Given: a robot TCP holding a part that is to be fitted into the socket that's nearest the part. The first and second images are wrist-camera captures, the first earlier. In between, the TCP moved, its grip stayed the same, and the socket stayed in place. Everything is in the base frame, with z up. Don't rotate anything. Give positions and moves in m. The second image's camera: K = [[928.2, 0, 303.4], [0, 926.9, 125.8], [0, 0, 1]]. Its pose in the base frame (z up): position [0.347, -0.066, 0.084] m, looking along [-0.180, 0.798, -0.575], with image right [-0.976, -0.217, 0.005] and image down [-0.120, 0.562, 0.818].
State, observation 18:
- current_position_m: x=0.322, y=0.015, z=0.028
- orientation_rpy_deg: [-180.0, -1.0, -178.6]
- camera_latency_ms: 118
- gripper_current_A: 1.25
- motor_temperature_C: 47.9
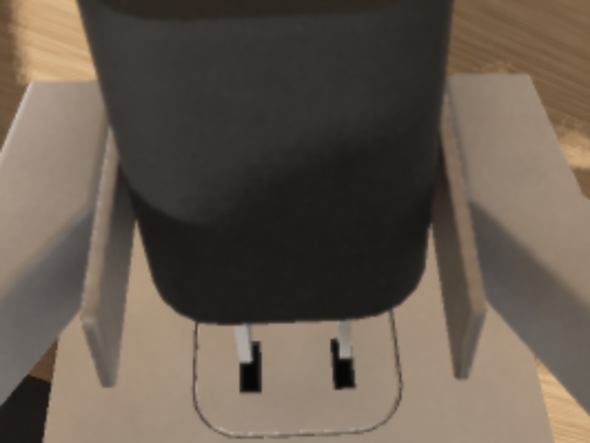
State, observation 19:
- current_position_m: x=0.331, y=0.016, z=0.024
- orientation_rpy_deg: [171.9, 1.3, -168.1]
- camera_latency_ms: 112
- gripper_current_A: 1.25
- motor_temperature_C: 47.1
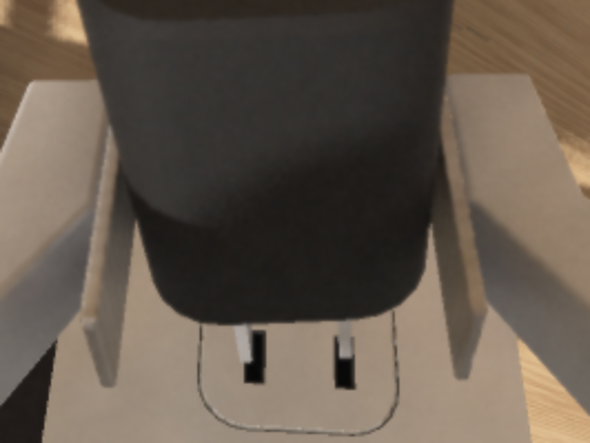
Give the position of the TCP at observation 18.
x=0.322, y=0.015, z=0.028
